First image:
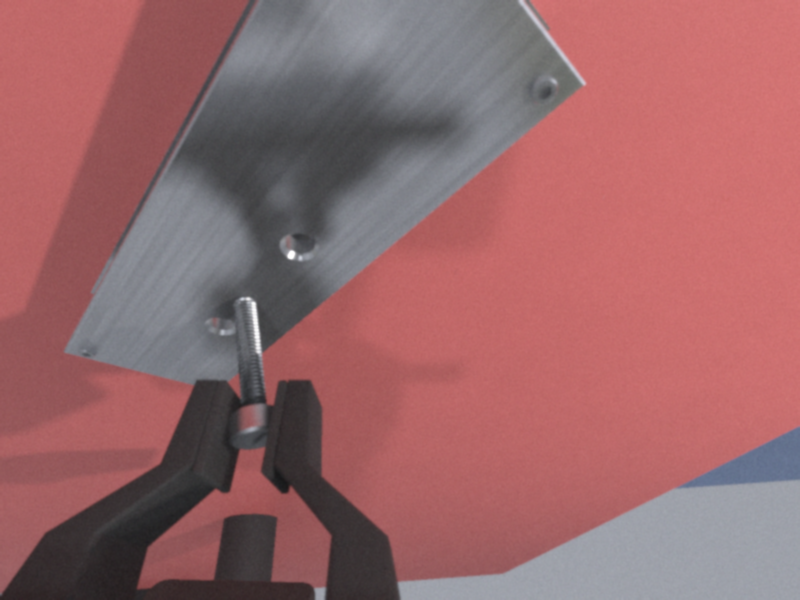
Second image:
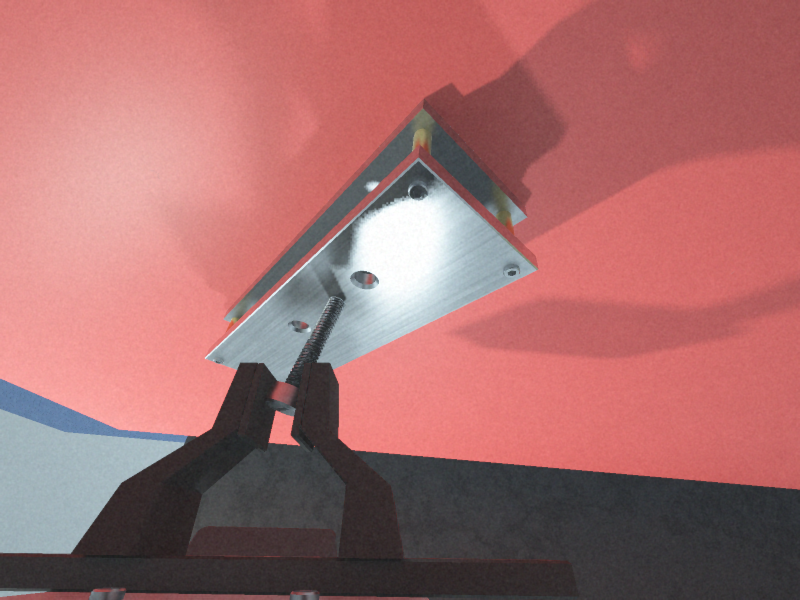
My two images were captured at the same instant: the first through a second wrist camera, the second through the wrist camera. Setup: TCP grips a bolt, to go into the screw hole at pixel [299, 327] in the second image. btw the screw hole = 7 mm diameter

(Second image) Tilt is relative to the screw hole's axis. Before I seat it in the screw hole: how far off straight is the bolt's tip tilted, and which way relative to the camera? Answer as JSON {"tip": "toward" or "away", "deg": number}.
{"tip": "toward", "deg": 5}
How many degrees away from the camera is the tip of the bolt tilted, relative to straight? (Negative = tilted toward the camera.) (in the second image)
-5°
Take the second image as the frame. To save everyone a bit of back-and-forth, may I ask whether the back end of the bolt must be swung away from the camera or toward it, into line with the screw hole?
Toward
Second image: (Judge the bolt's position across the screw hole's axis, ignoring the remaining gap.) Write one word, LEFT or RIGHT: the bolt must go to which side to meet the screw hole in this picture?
LEFT
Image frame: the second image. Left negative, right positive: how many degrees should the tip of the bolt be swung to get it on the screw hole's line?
-12°
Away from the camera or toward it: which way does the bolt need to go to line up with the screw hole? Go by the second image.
away
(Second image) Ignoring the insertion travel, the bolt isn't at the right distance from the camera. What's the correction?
Move it farther from the camera.
